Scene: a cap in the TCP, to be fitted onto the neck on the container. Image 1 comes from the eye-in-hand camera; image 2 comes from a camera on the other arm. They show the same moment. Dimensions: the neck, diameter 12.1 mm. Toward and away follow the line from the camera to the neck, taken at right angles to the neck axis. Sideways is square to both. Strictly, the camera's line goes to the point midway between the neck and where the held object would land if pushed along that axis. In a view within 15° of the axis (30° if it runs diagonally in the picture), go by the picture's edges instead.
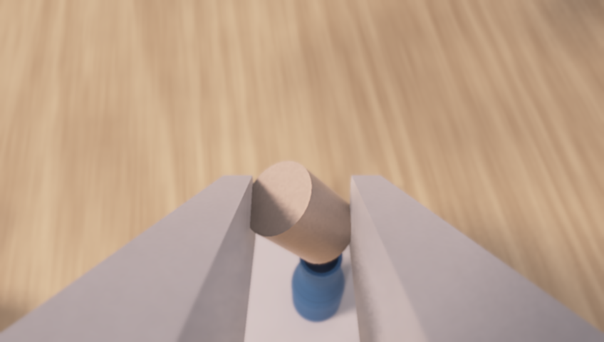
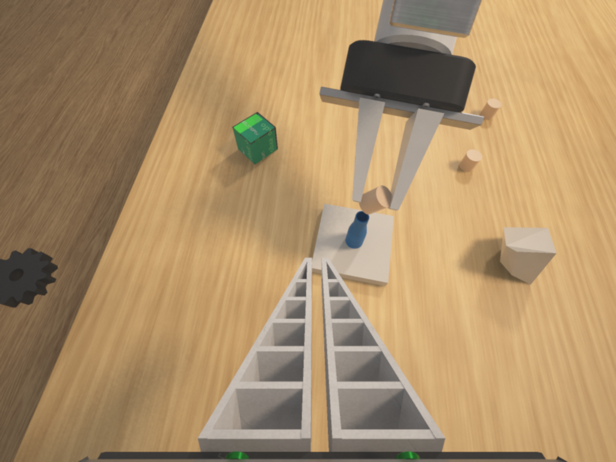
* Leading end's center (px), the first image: (324, 228)
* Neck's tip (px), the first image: (321, 255)
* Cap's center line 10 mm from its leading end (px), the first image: (301, 213)
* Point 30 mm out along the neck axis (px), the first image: (325, 212)
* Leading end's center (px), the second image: (366, 204)
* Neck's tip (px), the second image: (362, 216)
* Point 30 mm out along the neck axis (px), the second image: (369, 197)
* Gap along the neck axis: 20.0 mm
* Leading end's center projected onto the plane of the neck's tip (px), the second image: (362, 216)
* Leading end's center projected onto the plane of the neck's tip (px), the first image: (321, 255)
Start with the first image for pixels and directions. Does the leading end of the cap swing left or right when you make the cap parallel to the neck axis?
Left
